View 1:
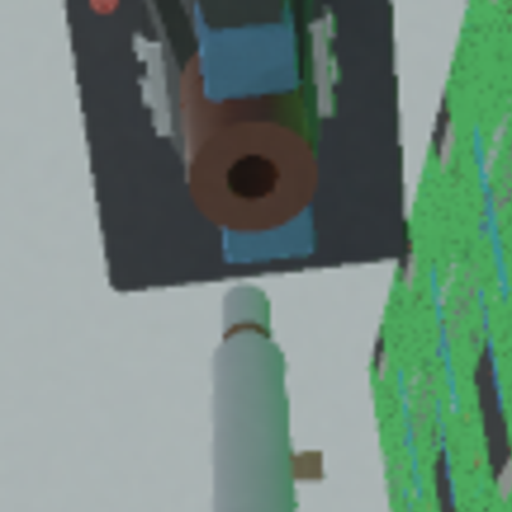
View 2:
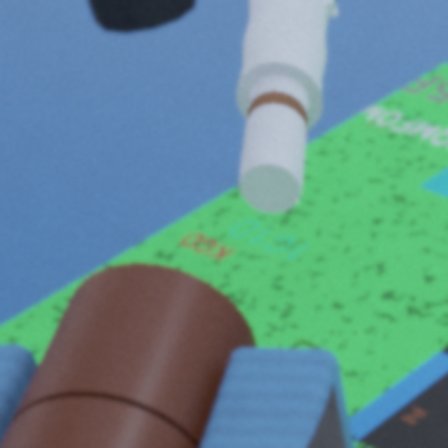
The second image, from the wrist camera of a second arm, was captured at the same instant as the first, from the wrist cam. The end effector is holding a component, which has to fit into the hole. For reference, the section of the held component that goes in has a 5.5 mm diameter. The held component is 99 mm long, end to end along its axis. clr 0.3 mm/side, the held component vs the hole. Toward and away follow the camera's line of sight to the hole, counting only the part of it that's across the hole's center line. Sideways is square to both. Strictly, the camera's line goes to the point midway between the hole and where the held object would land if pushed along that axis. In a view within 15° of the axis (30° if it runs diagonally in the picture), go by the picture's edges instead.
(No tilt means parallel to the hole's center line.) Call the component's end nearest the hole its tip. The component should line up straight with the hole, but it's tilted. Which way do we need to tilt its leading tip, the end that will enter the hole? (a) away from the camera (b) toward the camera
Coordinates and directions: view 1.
b
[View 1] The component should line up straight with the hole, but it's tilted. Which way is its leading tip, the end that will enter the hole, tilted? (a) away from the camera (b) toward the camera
a
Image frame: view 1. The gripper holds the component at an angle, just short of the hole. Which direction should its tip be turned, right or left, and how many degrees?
Left, 2 degrees
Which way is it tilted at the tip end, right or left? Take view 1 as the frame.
right
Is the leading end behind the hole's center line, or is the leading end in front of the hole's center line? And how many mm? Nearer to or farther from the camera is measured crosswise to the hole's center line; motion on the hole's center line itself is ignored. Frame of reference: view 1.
behind, 5.8 mm
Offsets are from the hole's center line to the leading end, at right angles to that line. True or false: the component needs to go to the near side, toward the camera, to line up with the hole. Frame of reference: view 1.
True
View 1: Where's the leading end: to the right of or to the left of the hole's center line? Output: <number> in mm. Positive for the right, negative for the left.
-3.0
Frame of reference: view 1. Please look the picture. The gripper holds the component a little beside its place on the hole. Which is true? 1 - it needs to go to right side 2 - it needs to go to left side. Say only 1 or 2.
1
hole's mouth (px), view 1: (253, 178)
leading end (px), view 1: (245, 304)
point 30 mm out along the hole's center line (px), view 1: (275, 319)
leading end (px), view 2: (270, 189)
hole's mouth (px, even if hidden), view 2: (162, 340)
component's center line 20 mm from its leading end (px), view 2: (283, 69)
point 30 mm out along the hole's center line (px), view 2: (239, 144)
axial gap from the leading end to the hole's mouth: 18.0 mm
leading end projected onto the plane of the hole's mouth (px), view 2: (226, 313)
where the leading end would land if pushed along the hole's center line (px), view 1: (234, 222)
